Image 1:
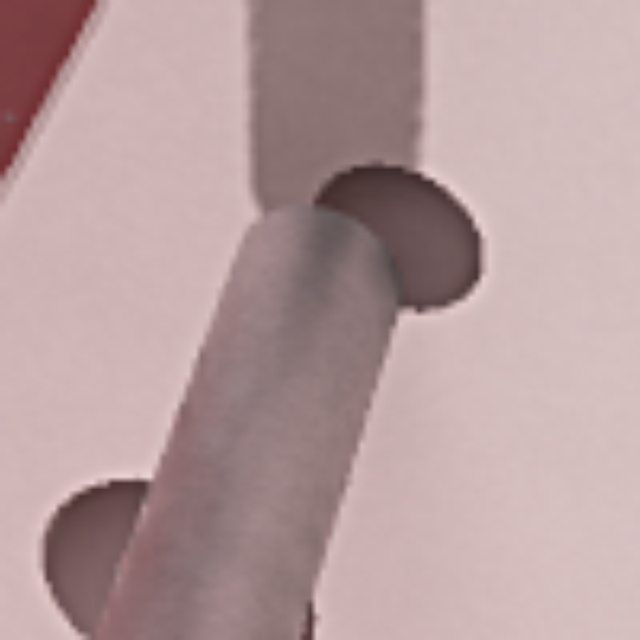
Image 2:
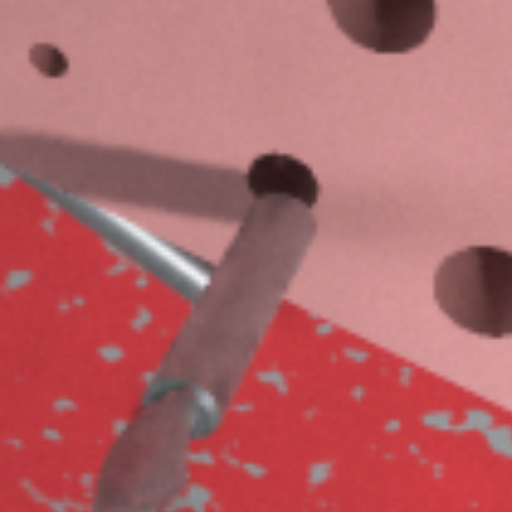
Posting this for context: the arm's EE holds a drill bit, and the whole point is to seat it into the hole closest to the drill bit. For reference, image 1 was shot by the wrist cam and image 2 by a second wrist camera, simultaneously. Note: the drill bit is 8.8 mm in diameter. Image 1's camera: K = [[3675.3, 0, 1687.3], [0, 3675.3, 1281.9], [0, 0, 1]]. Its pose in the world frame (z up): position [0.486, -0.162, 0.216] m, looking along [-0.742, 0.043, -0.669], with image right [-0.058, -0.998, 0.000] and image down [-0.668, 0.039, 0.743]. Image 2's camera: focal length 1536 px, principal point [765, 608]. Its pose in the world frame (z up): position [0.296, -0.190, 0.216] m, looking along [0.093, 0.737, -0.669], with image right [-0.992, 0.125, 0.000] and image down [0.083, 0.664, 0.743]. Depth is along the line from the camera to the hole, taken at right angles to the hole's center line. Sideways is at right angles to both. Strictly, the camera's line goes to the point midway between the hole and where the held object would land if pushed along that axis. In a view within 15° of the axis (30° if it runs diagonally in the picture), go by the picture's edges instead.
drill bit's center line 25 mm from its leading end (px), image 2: [230, 318]
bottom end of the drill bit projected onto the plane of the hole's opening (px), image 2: [290, 205]
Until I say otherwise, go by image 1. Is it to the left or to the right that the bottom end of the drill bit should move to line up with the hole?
right
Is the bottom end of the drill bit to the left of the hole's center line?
yes
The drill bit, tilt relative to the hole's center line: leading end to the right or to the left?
left
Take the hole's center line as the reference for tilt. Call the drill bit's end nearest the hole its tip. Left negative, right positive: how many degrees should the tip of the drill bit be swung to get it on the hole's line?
3°
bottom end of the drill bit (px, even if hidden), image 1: [322, 269]
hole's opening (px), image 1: [398, 239]
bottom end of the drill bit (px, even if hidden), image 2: [285, 218]
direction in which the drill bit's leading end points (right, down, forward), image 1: [-0.08, -0.71, 0.70]
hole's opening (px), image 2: [283, 184]
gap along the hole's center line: 3.1 mm
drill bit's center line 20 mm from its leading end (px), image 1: [255, 470]
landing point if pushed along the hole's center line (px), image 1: [336, 238]
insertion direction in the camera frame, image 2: [0.00, -0.74, 0.67]
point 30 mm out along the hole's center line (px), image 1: [259, 565]
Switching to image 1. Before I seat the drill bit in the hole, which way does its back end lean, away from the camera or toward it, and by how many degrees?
Toward the camera, by 4 degrees.
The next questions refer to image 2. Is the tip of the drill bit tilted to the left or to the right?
The tip is tilted to the right.
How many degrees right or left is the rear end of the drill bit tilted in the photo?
4° left.
